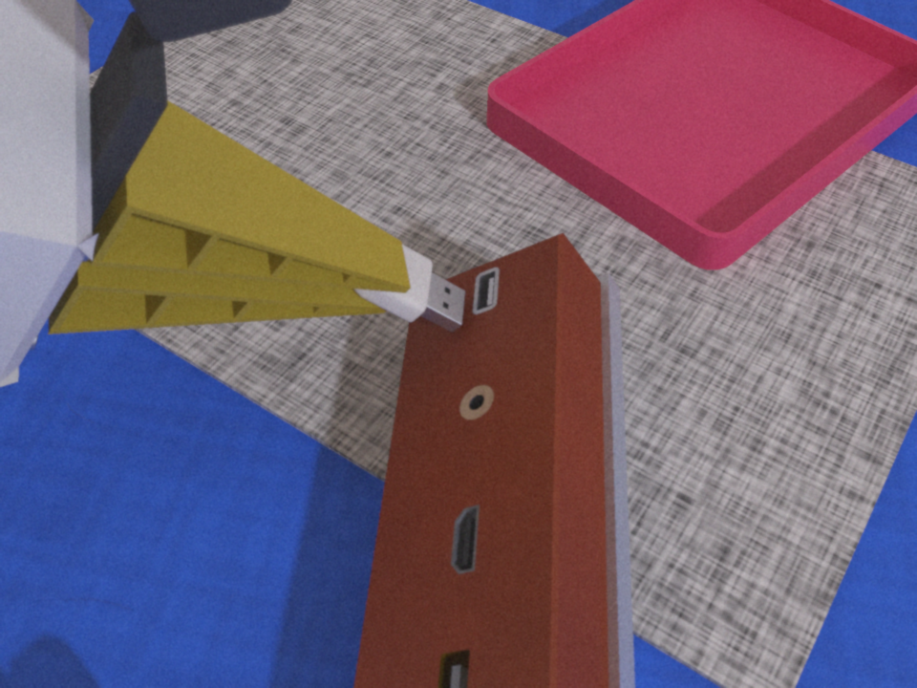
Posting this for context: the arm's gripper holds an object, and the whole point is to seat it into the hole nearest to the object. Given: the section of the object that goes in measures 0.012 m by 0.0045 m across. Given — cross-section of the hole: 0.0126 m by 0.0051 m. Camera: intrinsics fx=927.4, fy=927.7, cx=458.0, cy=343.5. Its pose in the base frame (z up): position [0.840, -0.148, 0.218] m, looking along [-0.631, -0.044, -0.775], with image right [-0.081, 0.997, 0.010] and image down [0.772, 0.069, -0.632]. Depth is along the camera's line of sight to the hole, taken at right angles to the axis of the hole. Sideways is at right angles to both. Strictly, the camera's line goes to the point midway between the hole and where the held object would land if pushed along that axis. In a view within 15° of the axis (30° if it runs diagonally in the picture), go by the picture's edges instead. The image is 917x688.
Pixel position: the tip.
(459, 311)
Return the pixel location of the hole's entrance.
(486, 290)
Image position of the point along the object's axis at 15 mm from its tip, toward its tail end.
(412, 286)
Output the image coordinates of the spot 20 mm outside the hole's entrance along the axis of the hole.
(444, 243)
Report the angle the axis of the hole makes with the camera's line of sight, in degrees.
53°
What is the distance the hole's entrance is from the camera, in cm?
24.9 cm
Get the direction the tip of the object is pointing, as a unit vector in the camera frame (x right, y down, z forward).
[0.81, 0.42, 0.42]
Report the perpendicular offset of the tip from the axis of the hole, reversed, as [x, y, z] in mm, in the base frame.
[-6.3, 5.6, 3.8]
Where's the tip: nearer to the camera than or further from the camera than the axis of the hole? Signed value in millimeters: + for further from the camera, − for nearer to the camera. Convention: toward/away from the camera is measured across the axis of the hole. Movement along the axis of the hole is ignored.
-1
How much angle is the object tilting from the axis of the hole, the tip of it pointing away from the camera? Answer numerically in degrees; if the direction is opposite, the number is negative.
-12
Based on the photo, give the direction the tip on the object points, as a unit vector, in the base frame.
[0.00, 0.81, -0.58]
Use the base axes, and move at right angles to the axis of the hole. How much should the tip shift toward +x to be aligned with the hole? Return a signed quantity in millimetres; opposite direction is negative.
-6
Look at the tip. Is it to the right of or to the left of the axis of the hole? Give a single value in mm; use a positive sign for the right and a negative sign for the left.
-9
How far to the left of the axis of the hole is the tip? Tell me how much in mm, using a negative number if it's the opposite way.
9
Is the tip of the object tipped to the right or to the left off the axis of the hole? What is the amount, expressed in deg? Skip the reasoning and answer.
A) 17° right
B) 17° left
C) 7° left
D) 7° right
A
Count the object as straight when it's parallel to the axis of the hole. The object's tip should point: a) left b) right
a
